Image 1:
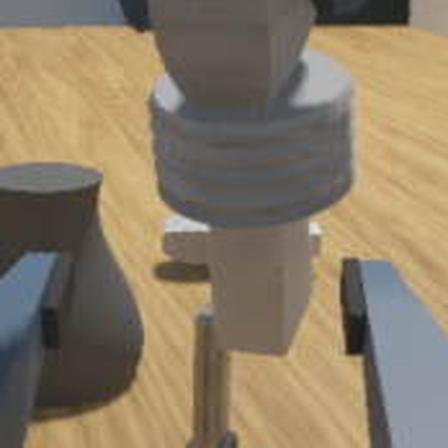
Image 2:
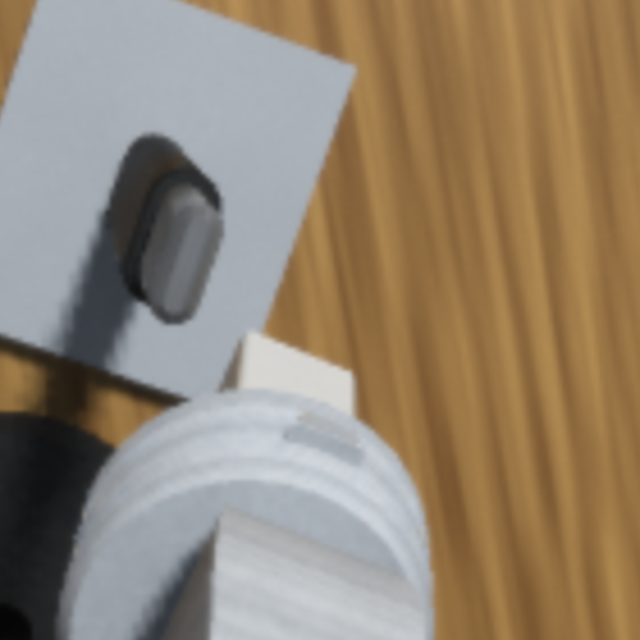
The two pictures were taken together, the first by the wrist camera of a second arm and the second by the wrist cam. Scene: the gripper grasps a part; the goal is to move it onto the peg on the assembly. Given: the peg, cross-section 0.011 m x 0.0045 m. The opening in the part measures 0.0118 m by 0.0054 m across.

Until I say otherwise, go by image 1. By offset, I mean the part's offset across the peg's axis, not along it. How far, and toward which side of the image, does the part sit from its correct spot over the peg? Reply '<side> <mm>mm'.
right 8mm

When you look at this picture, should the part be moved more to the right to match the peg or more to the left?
left

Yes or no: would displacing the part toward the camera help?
No

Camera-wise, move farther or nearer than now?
Farther

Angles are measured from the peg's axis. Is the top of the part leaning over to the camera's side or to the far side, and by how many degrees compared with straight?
To the camera's side, 13.9 degrees.

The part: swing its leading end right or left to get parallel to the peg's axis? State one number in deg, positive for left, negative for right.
5.6

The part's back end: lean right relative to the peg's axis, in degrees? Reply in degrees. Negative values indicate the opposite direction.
-5.6

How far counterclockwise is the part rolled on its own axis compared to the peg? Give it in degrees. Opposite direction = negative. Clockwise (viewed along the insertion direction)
-2.9

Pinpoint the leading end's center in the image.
x=266, y=321

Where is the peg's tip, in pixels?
x=214, y=305

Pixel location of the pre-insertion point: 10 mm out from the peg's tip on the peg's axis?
x=216, y=245

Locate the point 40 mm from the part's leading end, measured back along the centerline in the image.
x=249, y=67

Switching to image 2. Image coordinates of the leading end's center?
x=262, y=432

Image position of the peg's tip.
x=187, y=266

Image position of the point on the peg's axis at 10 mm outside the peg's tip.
x=194, y=279

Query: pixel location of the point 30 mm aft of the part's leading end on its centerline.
x=248, y=592

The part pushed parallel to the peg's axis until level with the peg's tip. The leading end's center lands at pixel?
x=259, y=426

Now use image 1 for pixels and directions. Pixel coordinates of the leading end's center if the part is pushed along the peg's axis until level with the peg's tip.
x=265, y=339

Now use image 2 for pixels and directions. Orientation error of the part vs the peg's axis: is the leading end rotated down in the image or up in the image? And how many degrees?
Up, 13.1°

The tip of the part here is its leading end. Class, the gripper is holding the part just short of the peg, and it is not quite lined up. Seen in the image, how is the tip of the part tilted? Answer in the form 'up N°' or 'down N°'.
up 13.1°

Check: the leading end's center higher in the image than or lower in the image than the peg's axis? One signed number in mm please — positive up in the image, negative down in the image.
-14
